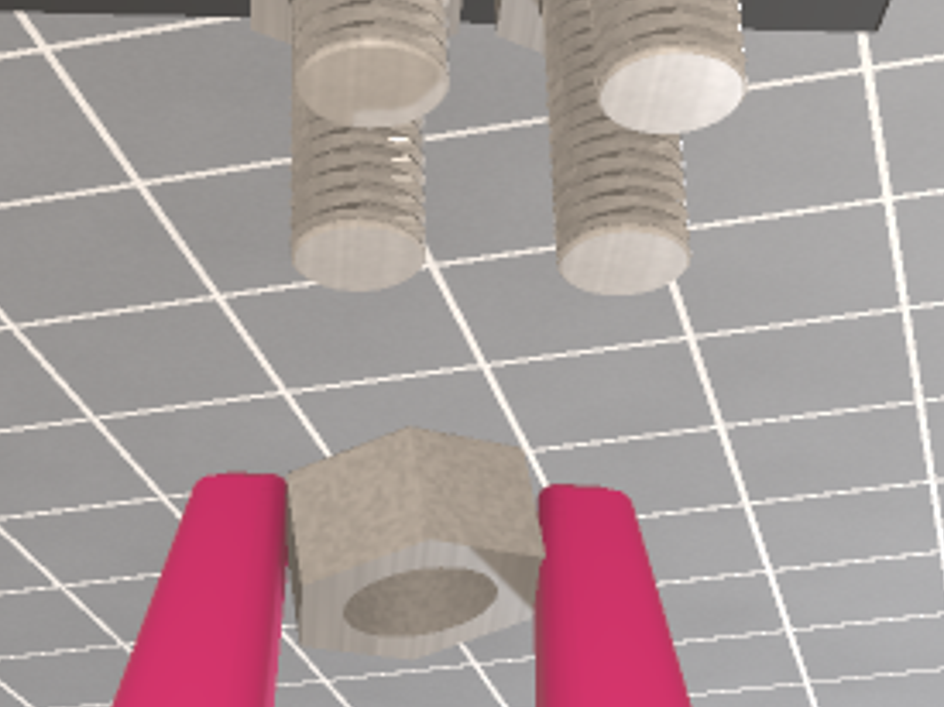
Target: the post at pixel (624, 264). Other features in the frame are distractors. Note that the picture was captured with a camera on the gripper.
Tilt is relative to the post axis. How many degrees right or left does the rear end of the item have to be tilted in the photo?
8° left.
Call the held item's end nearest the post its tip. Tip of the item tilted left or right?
Left
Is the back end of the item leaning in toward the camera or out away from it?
toward
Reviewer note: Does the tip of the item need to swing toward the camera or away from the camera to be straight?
The tip needs to swing 3° toward the camera.
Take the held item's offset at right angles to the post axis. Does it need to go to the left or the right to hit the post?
right
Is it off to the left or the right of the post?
left
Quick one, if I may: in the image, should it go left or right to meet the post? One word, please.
right
